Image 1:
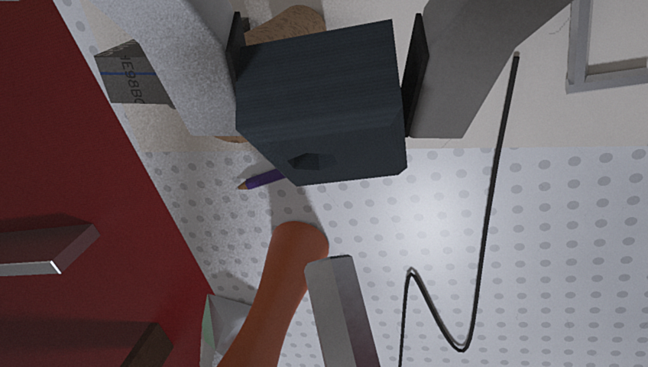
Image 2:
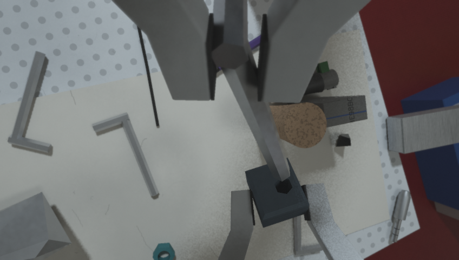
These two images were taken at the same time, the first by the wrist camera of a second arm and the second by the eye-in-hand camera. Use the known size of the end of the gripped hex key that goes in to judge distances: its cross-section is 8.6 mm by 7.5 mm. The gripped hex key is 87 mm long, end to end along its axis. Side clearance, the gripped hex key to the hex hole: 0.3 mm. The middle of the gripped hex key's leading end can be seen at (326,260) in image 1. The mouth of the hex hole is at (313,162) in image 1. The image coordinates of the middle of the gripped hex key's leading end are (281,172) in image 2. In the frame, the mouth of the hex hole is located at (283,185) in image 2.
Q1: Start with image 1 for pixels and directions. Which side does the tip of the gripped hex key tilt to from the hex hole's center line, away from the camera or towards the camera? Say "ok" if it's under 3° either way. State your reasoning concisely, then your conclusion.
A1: If it were straight, the gripped hex key would be seen about 84° from end-on
It's seen about 82° from end-on
Its back end leans 84 - 82 = 2° towards the camera, so its tip points away from the camera
Answer: ok

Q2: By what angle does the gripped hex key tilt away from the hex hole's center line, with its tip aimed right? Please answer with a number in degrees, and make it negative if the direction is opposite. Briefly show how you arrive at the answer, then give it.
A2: Tip at (326,260)
10 mm back along its center line: (342,325)
If it were straight, that would be at (330,327)
The difference has a component of 11.9 px right
At about 6.62 px/mm, that's 11.9 / 6.62 = 1.8 mm
Its back end leans asin(1.8 / 10) = 10° that way, so its tip points left
Answer: -10

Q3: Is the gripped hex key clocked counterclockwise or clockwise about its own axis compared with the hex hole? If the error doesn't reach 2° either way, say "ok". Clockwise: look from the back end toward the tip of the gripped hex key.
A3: Clockwise

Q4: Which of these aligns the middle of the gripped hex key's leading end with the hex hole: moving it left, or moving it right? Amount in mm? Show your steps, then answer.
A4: Tip at (326,260), hex hole at (313,162)
Gap along the axis ≈ 16.8 mm
Pushed straight in, it lands at (321,161)
Its miss has a component of 8.6 px right
Scale that way ≈ 5.86 px/mm
Offset = 8.6 / 5.86 = 1.5 mm
Answer: Left, 1.5 mm

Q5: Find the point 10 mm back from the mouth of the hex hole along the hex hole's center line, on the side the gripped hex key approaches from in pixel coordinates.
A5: (315,219)

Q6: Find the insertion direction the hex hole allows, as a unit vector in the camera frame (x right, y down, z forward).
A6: [-0.05, -0.96, 0.29]

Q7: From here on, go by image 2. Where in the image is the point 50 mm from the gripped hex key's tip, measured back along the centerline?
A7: (259,116)

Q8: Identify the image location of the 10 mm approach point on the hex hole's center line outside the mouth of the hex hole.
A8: (284,177)

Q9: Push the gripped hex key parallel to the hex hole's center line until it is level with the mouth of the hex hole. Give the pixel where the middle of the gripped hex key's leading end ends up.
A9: (280,186)

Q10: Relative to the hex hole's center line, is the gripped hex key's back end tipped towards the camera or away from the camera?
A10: Towards

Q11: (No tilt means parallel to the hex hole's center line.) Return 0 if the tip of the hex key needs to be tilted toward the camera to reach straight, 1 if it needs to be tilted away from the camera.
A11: 0

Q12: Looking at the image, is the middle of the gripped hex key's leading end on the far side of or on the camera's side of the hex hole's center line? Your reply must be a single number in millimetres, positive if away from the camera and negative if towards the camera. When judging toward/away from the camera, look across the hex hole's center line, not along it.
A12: -0.7
